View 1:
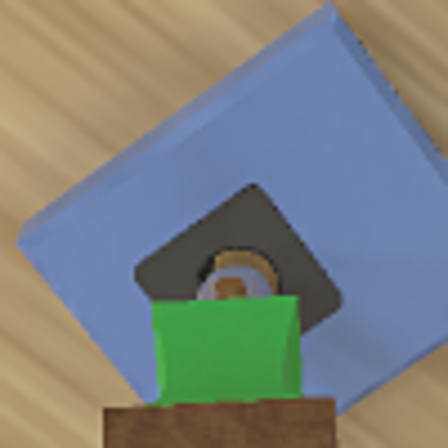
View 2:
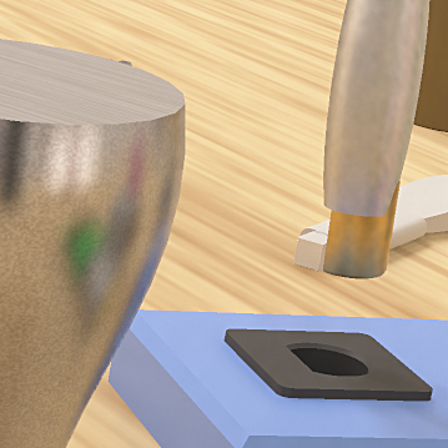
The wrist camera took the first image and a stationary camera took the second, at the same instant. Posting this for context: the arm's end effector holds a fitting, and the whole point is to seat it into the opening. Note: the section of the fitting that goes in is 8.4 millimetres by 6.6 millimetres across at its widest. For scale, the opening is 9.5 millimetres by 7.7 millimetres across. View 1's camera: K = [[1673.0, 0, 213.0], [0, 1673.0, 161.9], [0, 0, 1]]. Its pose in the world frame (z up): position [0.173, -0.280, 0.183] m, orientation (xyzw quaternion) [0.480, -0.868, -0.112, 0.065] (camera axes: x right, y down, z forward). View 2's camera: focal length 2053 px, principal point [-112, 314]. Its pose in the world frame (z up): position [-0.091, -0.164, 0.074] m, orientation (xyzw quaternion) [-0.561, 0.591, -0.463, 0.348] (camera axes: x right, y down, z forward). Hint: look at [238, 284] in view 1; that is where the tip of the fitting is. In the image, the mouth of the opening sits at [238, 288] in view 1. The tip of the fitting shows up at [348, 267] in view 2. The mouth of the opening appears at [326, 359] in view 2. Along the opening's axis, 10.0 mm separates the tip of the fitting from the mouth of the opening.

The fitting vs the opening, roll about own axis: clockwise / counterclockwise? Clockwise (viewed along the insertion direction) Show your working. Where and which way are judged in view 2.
Across its tip, its midline runs from [320, 262] to [376, 271]
Matched to the opening, that would run from [322, 267] to [374, 267]
So it's rolled about 32° clockwise
So: Clockwise
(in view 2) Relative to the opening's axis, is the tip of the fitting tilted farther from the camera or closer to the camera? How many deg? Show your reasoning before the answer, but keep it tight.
Tip at [348, 267]
20 mm back along its center line: [374, 94]
If it were straight, that would be at [381, 94]
The difference has a component of 0.8 px closer to the camera
At about 1.82 px/mm, that's 0.8 / 1.82 = 0.4 mm
Its rear end leans asin(0.4 / 20) = 1° that way, so its tip points farther from the camera
So: 1 degree farther
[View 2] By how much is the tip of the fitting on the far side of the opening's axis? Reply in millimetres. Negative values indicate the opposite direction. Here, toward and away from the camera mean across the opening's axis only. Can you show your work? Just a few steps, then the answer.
View 2: tip at [348, 267], opening at [326, 359]
View 1: tip at [238, 284], opening at [238, 288]
Let g be the gap along the axis, d the offset away from view 2's camera, and s the offset to the right in view 2
s ≈ 0.4 mm
In view 2 it looks 10.7 mm out along the axis: 0.95 g + 0.32 d = 10.7
In view 1 it looks -0.5 mm out along the axis: 0.33 g - 0.94 d - 0.1 s = -0.5
Solving: g = 9.9 mm, d = 4.0 mm
So: 4.0
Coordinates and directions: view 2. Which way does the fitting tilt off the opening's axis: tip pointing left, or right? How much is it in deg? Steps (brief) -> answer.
Tip at [348, 267]
20 mm back along its center line: [374, 94]
If it were straight, that would be at [381, 94]
The difference has a component of 7.0 px left
At about 9.33 px/mm, that's 7.0 / 9.33 = 0.8 mm
Its rear end leans asin(0.8 / 20) = 2° that way, so its tip points right
So: 2 degrees right
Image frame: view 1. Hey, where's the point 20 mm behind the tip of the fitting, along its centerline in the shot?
[235, 355]
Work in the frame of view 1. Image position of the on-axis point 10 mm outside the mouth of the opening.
[240, 318]
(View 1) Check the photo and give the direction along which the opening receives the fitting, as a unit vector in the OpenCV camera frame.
[-0.01, -0.26, 0.97]
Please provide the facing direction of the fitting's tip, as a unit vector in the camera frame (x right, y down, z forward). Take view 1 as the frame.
[0.03, -0.28, 0.96]
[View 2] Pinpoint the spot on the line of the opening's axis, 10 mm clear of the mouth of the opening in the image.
[342, 275]
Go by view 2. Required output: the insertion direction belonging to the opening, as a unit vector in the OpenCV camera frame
[-0.11, 0.94, 0.33]
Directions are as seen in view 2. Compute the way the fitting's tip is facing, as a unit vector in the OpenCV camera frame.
[-0.07, 0.94, 0.34]
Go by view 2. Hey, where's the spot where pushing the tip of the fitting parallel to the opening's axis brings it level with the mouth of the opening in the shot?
[332, 349]
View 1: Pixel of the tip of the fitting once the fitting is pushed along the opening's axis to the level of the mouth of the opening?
[236, 256]
